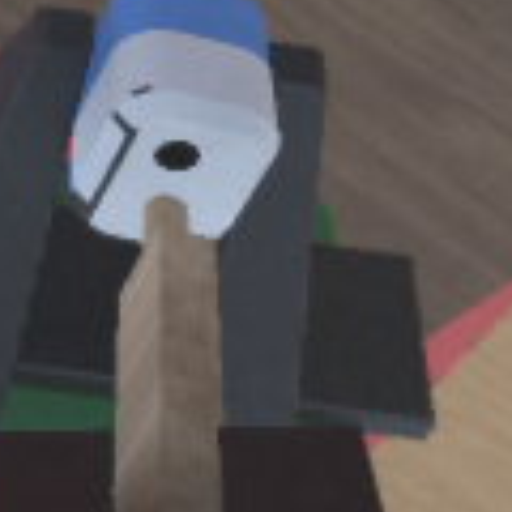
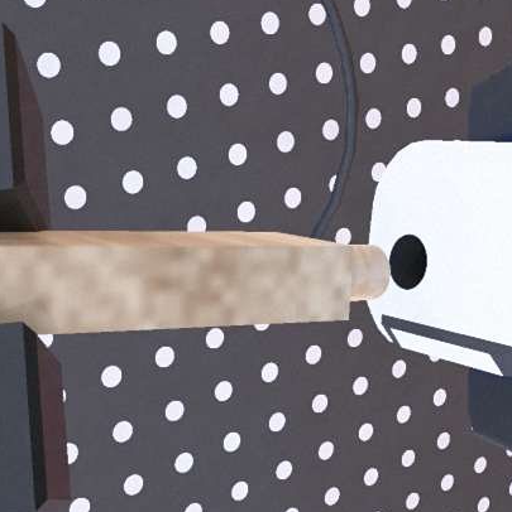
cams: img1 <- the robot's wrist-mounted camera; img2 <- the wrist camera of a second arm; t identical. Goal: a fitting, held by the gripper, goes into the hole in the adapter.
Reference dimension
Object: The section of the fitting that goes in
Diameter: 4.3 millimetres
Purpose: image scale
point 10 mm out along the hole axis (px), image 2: (310, 257)
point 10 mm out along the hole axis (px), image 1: (182, 254)
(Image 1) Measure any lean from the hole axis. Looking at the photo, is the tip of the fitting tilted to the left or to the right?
To the right.
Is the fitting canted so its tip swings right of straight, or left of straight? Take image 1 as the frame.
Right
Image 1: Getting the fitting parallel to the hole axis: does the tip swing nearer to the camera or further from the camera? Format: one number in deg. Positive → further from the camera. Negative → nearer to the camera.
-4.1
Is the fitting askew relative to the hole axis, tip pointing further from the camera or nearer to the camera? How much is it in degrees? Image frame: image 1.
4.1° further
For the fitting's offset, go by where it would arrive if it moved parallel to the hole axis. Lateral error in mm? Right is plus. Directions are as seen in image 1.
-1 mm
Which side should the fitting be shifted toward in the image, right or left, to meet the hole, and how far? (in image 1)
Right, 1 mm
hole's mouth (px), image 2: (407, 261)
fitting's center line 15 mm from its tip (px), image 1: (167, 366)
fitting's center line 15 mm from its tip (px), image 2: (203, 275)
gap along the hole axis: 5 mm
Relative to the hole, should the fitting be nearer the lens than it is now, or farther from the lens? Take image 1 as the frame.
Nearer
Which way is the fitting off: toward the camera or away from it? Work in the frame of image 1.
Away from the camera, 1 mm.
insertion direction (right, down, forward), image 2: [0.84, 0.02, 0.55]
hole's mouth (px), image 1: (177, 156)
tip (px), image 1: (165, 209)
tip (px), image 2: (374, 272)
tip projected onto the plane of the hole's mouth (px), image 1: (163, 163)
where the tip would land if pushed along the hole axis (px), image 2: (419, 273)
